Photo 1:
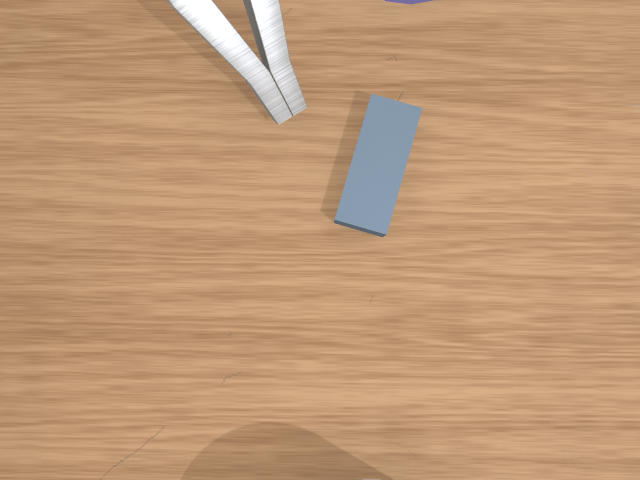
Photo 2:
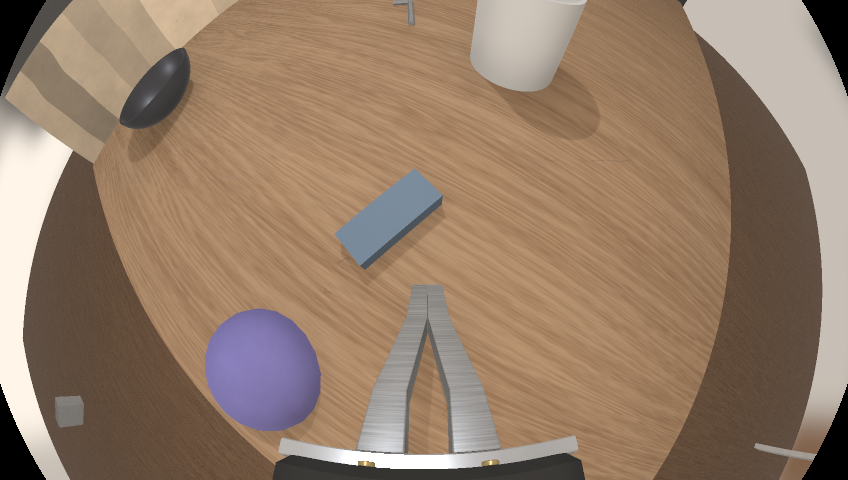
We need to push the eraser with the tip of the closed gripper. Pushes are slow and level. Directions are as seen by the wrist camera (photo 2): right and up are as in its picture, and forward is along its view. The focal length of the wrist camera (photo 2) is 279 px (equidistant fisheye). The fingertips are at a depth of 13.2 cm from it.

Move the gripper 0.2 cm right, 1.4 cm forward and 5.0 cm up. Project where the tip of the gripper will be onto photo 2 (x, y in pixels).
(430, 192)

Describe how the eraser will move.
It slides, and turns counterclockwise by about 20° (seen from above).
